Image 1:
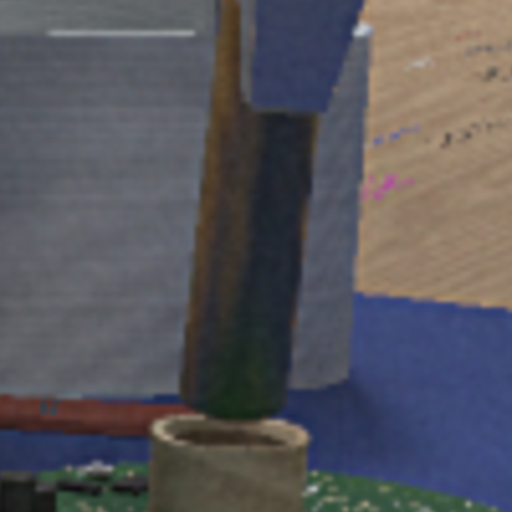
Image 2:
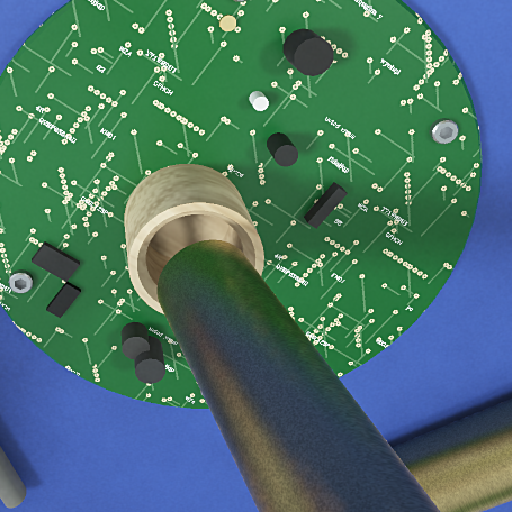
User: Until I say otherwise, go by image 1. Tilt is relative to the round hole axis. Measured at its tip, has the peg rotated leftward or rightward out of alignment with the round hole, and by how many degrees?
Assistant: Leftward, 2.5°

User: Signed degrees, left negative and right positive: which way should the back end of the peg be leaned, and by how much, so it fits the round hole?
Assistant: -2.5°

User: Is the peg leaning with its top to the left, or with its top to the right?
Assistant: Top to the right

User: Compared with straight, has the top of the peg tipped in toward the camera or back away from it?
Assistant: It has tipped 11.2 degrees in toward the camera.
